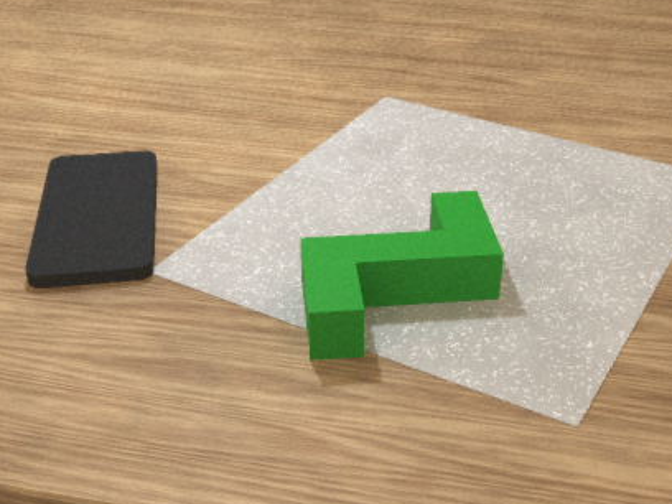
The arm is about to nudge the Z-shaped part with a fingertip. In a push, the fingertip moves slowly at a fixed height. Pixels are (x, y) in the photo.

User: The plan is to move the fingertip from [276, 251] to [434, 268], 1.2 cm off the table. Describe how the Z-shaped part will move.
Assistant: It slides along with almost no turn.
